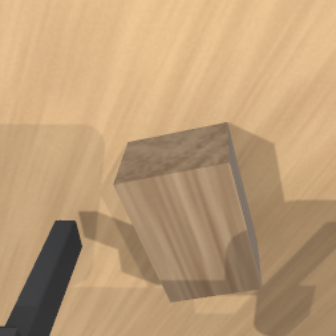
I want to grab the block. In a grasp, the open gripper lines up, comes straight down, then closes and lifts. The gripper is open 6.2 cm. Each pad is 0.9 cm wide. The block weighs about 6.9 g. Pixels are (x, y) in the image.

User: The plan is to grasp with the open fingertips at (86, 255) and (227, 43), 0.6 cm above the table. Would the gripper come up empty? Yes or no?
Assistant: Yes
